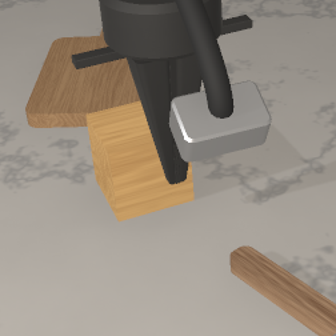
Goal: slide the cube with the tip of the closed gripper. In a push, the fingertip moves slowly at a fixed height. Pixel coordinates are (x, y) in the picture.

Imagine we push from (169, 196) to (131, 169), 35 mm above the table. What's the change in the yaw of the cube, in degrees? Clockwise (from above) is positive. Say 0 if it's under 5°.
8
